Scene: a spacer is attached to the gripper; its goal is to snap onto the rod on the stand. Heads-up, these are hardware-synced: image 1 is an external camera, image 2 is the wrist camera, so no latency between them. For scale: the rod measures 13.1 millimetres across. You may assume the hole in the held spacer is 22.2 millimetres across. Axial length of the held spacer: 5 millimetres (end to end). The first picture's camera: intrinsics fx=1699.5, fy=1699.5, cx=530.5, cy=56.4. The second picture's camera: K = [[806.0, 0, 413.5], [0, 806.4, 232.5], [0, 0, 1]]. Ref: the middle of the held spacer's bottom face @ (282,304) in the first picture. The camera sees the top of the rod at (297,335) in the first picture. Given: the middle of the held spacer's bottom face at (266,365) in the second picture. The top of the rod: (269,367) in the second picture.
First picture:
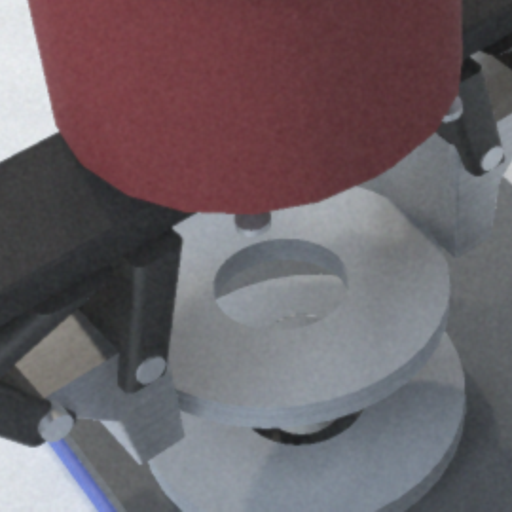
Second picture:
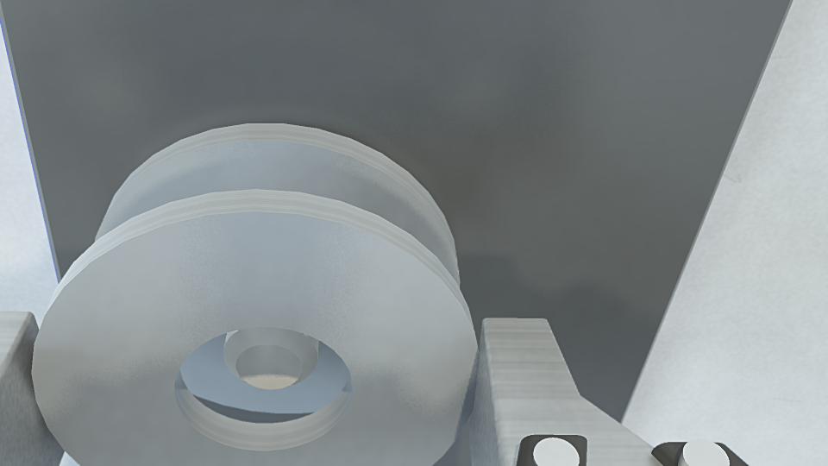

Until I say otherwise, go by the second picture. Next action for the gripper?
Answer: Swing the spacer's back end 4° left and 3° away from the camera, pivoting on its leading end. Move the spacer 4 mm away from the camera. Then slide it straight on.
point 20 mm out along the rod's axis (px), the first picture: (289,250)
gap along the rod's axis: 4 mm
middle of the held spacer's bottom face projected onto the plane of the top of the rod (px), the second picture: (269,345)
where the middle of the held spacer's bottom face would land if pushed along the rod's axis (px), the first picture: (284,319)
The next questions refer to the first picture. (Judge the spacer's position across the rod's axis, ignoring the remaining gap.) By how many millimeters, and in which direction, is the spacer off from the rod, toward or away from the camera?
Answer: 4 mm away from the camera
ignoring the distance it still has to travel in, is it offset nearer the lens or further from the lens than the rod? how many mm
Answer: further from the lens, 4 mm
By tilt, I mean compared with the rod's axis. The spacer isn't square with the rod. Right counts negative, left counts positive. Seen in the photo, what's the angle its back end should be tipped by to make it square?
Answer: 2°
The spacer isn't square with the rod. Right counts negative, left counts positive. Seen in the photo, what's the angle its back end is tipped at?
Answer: -2°
